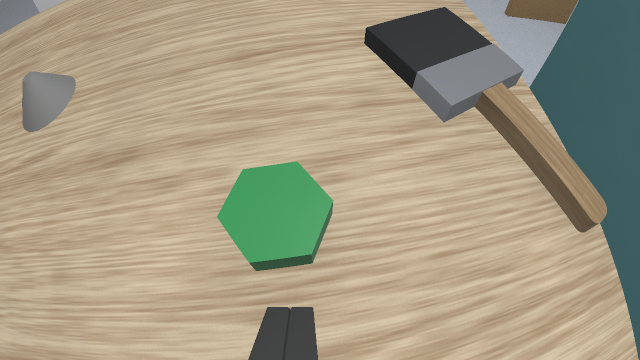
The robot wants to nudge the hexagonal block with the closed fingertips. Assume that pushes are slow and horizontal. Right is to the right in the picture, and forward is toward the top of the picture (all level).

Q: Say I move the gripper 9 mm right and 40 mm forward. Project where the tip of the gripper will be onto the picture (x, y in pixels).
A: (318, 213)

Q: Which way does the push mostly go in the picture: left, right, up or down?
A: up

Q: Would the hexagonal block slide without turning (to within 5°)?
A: No.
